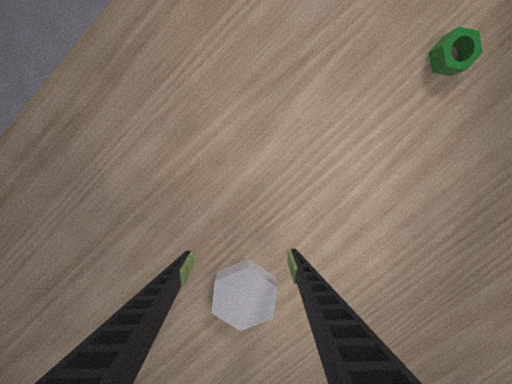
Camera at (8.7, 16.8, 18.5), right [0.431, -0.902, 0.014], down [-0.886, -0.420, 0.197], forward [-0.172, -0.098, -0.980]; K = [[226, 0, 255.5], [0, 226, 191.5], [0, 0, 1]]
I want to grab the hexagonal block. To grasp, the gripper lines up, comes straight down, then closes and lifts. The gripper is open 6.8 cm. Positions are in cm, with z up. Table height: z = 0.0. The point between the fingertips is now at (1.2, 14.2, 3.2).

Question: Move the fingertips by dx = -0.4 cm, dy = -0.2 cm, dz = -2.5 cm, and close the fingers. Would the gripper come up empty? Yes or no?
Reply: Yes
